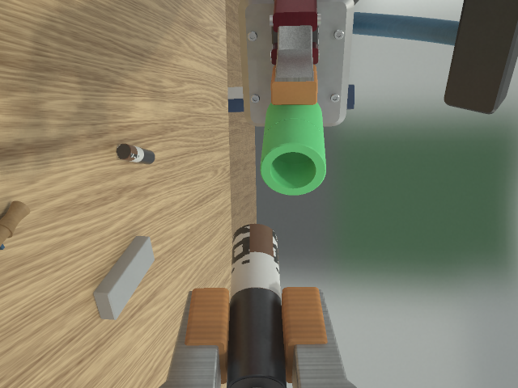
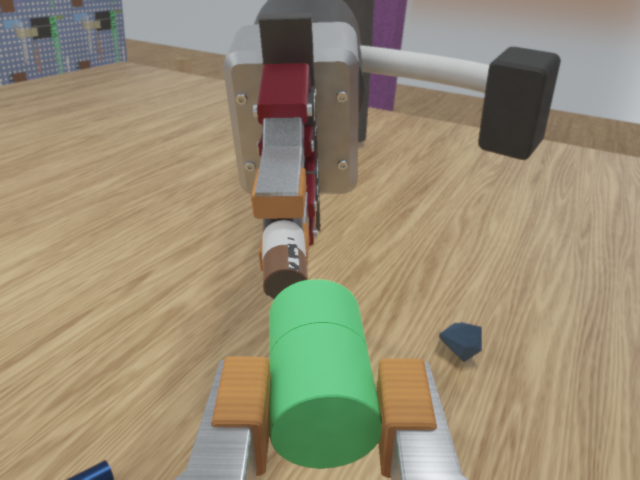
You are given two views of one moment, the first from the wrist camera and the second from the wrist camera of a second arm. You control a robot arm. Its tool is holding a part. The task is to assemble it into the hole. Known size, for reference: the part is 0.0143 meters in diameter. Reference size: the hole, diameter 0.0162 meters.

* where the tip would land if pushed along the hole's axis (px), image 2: (288, 348)

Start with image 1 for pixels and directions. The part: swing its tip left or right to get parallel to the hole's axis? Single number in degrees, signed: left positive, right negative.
-4.8
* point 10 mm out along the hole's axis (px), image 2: (311, 290)
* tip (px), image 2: (285, 286)

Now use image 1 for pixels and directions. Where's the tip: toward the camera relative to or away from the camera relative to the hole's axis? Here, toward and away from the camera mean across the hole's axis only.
away

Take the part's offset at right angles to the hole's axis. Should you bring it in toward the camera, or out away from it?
In toward the camera
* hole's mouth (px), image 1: (292, 170)
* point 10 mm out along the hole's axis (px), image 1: (292, 188)
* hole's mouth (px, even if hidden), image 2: (314, 314)
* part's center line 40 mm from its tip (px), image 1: (256, 352)
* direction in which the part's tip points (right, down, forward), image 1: [-0.01, -0.64, 0.77]
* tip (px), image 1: (254, 238)
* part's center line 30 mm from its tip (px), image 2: (282, 228)
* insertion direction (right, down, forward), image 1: [0.08, -0.63, 0.77]
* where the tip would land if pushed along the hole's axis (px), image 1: (260, 186)

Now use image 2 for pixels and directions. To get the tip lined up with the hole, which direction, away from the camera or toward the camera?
toward
